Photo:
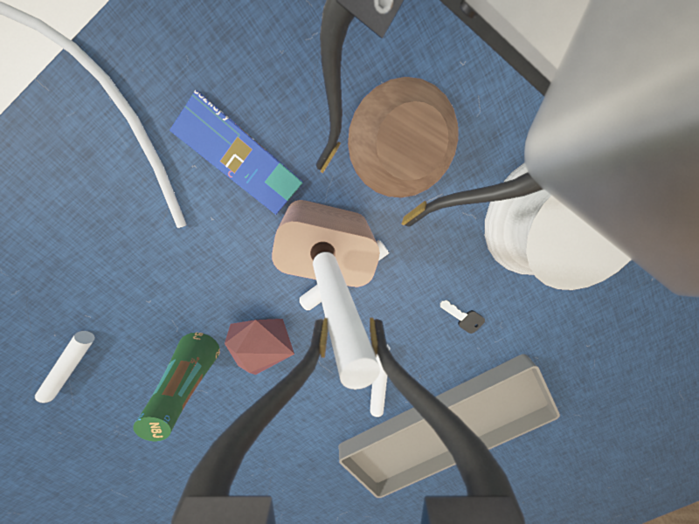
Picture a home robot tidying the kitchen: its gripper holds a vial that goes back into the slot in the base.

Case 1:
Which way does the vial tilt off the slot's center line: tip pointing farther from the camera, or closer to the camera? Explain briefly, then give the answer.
Tip at (324, 262)
50 mm back along its center line: (340, 312)
If it were straight, that would be at (324, 308)
The difference has a component of 4.9 px farther from the camera
At about 1.93 px/mm, that's 4.9 / 1.93 = 2.5 mm
Its rear end leans asin(2.5 / 50) = 3° that way, so its tip points closer to the camera
Answer: Closer

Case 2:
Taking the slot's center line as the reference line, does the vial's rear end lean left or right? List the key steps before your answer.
Tip at (324, 262)
50 mm back along its center line: (340, 312)
If it were straight, that would be at (324, 308)
The difference has a component of 16.2 px right
At about 2.26 px/mm, that's 16.2 / 2.26 = 7.2 mm
Its rear end leans asin(7.2 / 50) = 8° that way, so its tip points left
Answer: Right

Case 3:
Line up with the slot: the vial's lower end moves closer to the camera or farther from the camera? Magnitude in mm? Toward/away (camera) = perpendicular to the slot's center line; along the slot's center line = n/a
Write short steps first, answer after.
Tip at (324, 262), slot at (322, 253)
Gap along the axis ≈ 8.9 mm
Pushed straight in, it lands at (324, 256)
Its miss has a component of 3.2 px farther from the camera
Scale that way ≈ 1.49 px/mm
Offset = 3.2 / 1.49 = 2.1 mm
Answer: Closer, 2.1 mm

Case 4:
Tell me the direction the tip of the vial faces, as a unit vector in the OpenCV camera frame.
[-0.21, -0.44, 0.87]
